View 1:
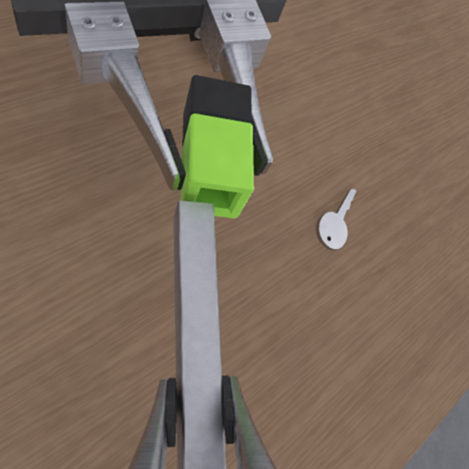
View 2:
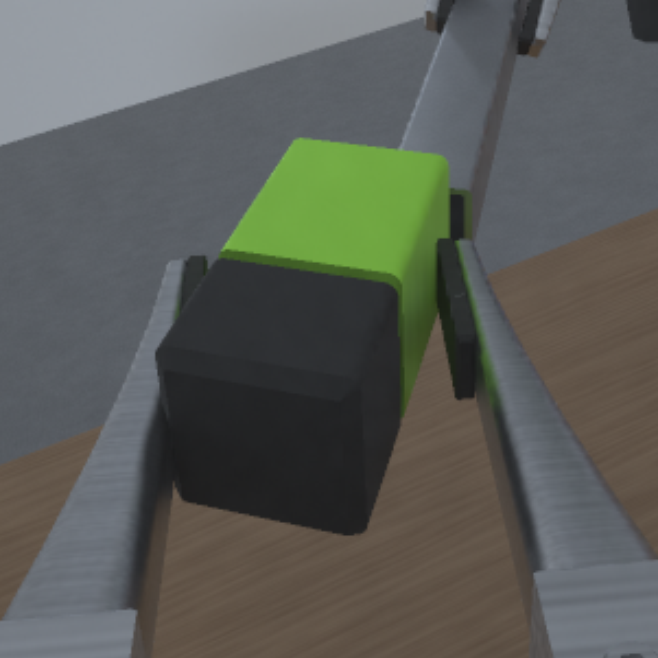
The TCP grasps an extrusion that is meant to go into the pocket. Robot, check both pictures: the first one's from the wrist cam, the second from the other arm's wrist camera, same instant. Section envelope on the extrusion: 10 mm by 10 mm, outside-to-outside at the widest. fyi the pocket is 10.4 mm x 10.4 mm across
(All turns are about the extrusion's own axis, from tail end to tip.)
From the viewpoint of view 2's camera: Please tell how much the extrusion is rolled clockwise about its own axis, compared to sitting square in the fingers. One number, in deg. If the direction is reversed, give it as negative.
-12
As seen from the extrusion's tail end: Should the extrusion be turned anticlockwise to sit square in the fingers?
Yes
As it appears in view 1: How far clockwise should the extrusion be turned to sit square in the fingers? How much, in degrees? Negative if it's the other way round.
-12
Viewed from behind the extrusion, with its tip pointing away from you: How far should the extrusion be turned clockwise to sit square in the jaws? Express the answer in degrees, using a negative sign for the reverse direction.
-12
